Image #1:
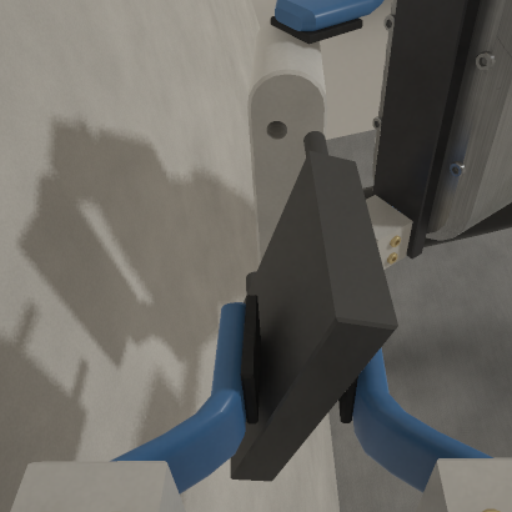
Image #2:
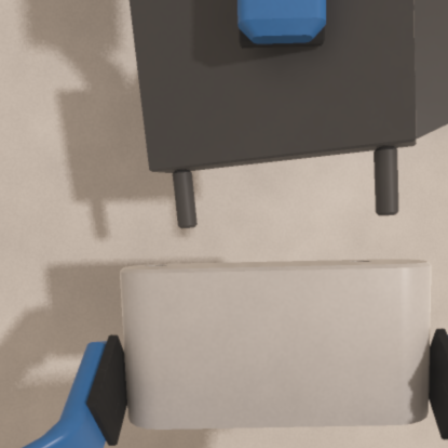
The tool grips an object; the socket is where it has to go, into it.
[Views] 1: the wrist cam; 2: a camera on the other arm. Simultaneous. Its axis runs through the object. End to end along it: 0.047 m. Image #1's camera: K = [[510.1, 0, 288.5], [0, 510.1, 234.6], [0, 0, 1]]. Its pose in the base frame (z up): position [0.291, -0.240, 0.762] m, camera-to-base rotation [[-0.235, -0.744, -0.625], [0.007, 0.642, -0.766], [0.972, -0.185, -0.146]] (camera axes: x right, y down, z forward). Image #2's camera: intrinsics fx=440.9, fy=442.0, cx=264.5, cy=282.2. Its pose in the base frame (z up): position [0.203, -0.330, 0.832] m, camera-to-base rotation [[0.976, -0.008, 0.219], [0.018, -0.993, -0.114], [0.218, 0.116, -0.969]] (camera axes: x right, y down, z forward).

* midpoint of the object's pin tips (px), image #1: [280, 215]
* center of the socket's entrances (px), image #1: [279, 207]
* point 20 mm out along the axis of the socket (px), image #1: [278, 268]
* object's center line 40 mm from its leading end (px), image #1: [294, 381]
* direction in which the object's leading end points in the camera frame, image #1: [-0.07, -0.71, 0.70]
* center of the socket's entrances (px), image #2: [258, 263]
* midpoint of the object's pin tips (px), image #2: [279, 222]
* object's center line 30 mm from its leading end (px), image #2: [268, 62]
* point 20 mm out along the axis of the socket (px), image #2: [255, 163]
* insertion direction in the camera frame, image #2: [0.02, 0.99, 0.11]
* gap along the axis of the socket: 8 mm
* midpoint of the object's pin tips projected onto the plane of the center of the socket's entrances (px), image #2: [280, 263]
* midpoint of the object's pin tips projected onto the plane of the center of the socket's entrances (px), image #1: [281, 192]

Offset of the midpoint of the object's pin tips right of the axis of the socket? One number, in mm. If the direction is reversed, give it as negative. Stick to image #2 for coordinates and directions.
5

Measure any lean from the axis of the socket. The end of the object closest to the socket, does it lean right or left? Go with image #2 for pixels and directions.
It leans right.

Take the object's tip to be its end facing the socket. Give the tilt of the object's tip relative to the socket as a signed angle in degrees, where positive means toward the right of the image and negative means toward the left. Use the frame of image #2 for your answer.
+3°

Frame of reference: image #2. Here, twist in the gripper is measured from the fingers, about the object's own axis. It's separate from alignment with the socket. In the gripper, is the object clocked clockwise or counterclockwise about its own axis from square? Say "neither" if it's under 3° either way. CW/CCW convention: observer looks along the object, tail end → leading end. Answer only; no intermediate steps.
clockwise

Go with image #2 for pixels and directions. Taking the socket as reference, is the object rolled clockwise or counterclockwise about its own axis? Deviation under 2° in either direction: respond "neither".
clockwise

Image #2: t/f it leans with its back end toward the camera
true

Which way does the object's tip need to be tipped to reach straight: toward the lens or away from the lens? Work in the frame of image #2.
Toward the lens, by 4°.

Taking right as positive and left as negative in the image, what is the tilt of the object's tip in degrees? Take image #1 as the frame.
-4°

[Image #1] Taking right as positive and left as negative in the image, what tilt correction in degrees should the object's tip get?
4°
